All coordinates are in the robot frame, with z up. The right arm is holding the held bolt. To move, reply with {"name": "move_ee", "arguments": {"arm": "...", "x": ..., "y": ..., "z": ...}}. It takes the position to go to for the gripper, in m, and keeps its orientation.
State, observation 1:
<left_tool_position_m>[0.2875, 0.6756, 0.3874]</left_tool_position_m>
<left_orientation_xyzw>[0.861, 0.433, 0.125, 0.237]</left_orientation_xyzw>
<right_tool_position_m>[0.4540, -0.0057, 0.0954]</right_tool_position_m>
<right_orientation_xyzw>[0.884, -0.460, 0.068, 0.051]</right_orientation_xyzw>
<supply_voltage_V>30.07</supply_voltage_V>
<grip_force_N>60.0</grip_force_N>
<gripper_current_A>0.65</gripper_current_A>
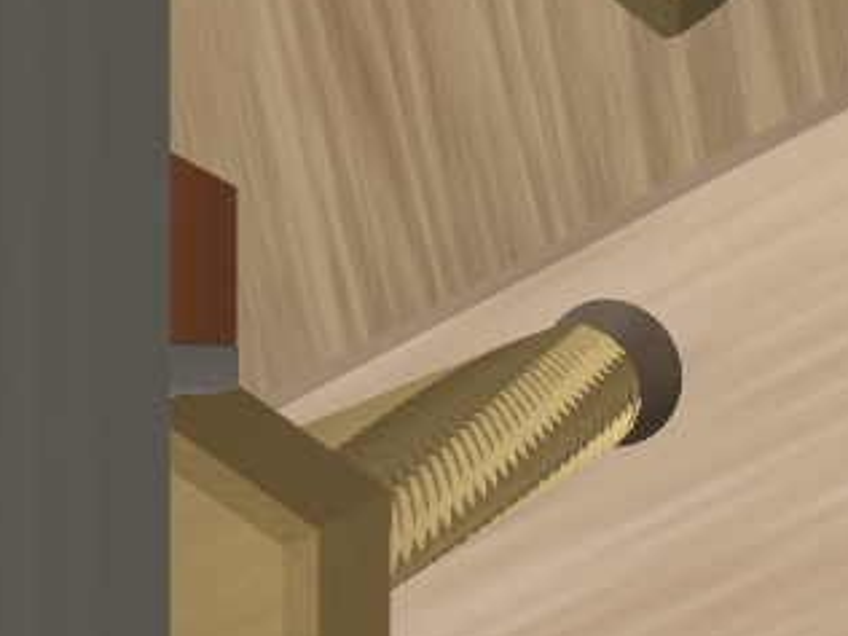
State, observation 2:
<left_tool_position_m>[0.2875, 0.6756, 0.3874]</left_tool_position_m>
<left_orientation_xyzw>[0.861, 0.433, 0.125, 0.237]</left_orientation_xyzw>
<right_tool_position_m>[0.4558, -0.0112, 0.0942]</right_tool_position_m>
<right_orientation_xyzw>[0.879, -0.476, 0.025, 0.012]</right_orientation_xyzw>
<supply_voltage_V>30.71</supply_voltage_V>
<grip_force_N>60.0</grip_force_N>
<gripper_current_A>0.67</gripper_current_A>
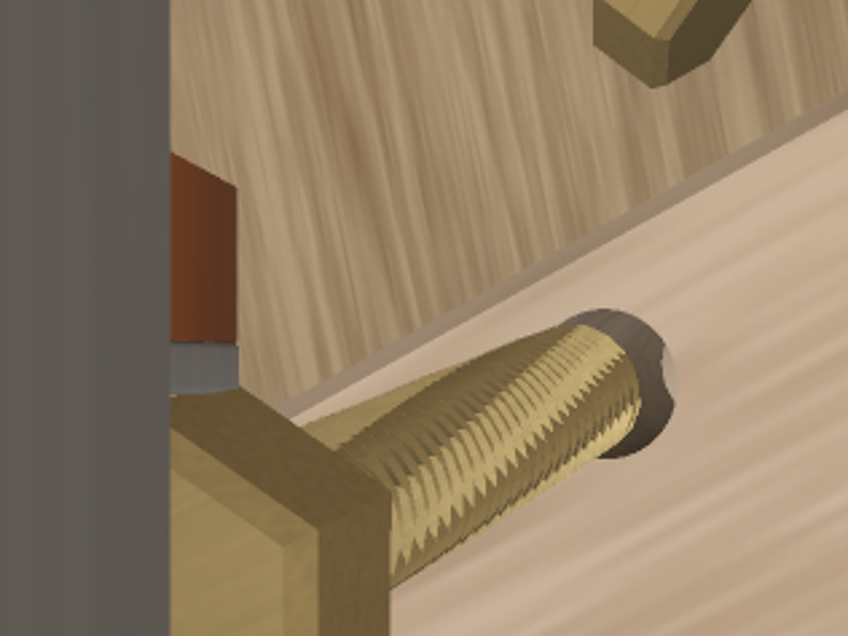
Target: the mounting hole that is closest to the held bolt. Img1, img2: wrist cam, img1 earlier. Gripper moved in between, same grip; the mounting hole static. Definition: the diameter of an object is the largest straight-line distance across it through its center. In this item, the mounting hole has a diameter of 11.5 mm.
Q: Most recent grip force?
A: 60.0 N
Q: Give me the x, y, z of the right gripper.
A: [0.4558, -0.0112, 0.0942]
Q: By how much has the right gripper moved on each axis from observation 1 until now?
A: [0.0018, -0.0055, -0.0012]
